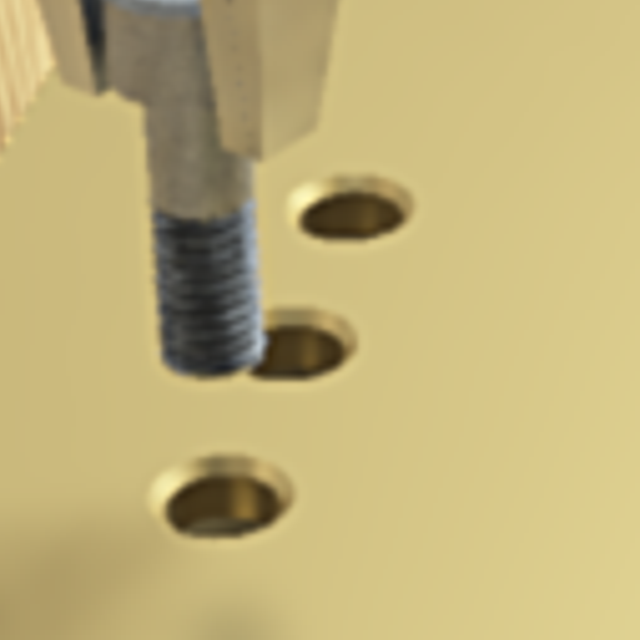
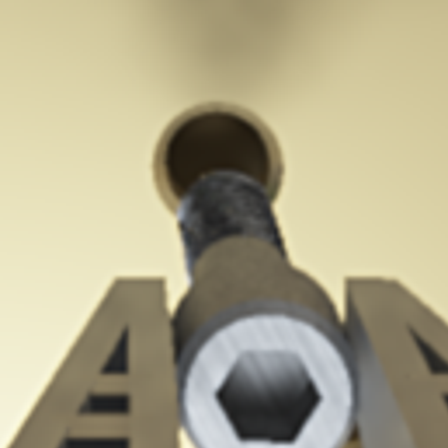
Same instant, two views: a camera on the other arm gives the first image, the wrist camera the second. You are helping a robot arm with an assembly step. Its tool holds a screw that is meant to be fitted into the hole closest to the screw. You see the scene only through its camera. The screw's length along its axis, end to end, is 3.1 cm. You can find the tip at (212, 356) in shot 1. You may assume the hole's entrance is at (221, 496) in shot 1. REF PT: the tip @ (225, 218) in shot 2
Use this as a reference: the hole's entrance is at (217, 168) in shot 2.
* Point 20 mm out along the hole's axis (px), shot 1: (206, 273)
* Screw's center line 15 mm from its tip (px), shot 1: (201, 174)
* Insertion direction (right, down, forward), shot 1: [0.08, 0.79, 0.61]
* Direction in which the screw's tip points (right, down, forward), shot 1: [0.07, 0.83, 0.56]
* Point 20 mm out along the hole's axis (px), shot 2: (230, 249)
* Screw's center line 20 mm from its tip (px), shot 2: (251, 326)
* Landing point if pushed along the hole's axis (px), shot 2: (217, 168)
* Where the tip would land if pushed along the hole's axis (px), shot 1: (222, 496)
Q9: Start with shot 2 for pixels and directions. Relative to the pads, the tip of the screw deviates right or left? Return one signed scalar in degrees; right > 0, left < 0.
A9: -2
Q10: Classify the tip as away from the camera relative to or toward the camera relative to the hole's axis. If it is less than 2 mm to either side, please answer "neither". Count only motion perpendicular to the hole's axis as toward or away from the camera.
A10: neither
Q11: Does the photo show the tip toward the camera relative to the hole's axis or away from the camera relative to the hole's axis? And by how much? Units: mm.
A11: 0 mm
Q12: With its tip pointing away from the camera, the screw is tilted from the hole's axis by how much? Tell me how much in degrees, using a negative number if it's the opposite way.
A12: -3
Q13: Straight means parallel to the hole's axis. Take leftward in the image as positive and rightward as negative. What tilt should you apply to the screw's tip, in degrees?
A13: -2°
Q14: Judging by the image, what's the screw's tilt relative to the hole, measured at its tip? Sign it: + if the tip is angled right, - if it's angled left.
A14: -2°
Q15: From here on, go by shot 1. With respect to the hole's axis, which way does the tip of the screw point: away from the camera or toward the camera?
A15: Toward
